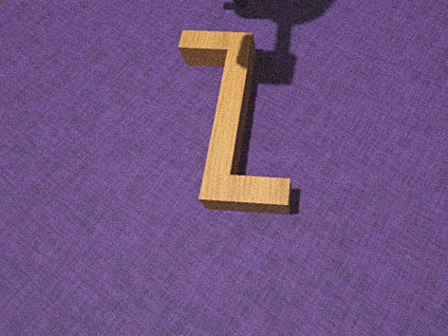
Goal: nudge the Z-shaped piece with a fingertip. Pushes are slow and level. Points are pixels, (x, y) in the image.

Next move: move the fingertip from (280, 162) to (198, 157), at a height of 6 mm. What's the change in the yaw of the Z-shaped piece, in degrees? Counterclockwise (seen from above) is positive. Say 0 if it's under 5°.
-23
